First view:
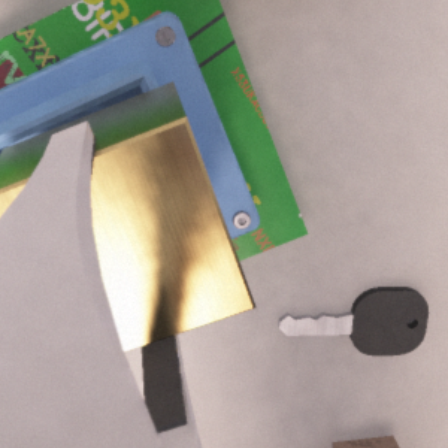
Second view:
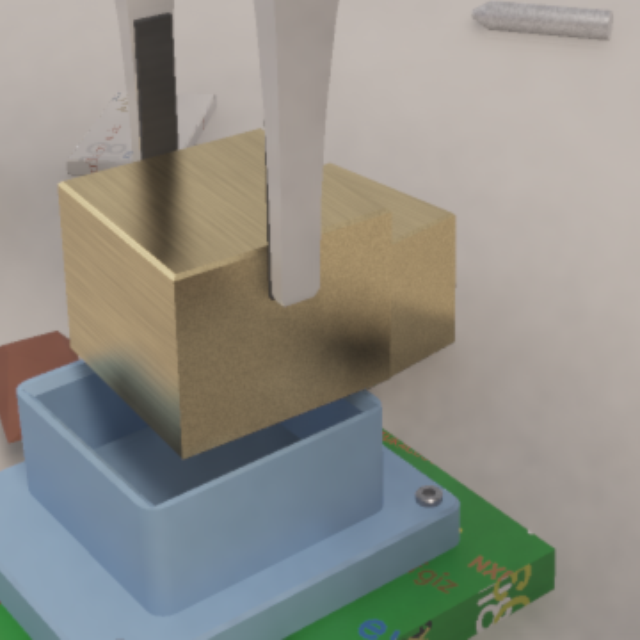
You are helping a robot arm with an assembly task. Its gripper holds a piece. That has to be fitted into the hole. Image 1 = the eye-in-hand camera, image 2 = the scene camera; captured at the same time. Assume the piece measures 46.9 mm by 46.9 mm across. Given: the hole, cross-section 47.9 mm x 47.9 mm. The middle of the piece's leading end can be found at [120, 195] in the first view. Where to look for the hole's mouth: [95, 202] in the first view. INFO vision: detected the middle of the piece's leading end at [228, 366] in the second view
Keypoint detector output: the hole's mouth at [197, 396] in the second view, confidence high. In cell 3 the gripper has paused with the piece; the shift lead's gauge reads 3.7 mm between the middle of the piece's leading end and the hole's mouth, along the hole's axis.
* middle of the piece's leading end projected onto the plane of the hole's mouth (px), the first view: [121, 190]
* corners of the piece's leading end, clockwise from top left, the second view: [76, 351], [264, 288], [384, 381], [184, 459]
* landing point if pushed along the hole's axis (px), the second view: [228, 382]
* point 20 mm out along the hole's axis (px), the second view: [190, 308]
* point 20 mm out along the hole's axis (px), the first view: [91, 229]
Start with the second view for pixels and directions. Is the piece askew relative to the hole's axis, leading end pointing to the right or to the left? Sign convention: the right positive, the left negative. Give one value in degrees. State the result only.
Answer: -1
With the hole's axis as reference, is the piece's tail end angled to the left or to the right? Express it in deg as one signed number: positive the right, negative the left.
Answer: +1
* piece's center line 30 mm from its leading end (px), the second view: [223, 234]
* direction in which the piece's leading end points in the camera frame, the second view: [-0.01, 0.92, 0.39]
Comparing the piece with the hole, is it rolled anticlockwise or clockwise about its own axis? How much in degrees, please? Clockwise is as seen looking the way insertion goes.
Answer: clockwise, 3°
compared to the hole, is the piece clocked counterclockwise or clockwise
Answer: clockwise
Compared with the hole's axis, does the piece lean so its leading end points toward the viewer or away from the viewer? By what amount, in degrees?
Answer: away, 1°
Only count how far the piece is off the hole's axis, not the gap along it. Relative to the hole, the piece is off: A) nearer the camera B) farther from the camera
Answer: B
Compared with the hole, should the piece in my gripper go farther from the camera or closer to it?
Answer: It should go closer to the camera.
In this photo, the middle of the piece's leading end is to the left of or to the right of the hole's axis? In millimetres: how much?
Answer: right, 6.6 mm
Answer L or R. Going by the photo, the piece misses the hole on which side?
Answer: R
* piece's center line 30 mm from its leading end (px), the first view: [121, 240]
